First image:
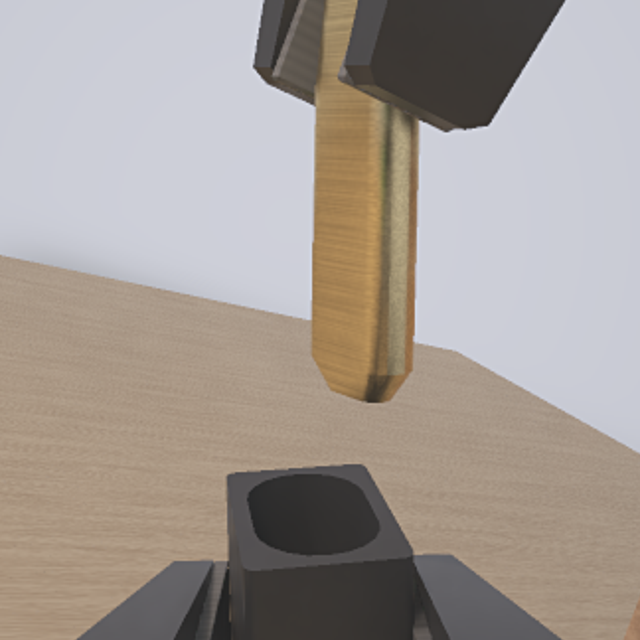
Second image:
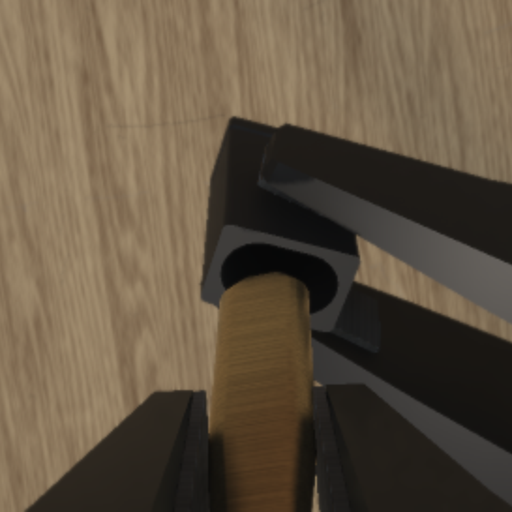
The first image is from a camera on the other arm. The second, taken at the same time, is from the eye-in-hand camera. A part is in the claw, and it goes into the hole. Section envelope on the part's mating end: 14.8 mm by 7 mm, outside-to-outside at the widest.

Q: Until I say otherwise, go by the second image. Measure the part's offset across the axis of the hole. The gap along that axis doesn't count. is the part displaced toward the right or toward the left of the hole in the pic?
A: toward the left
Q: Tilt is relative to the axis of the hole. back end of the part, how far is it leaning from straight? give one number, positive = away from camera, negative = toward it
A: -3°
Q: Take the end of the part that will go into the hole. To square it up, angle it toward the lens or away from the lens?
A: Toward the lens
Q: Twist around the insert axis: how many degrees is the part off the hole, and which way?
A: 30°, counterclockwise
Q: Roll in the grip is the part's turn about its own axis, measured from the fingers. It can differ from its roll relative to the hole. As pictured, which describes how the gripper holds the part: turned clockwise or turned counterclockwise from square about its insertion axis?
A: It's held turned counterclockwise from square.
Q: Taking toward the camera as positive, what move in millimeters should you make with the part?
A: -8.2 mm
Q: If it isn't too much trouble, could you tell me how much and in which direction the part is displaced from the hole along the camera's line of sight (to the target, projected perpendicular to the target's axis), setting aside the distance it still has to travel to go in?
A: 8.2 mm toward the camera
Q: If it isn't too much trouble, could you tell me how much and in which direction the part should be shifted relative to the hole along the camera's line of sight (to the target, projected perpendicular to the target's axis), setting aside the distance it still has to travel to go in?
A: 8.2 mm away from the camera
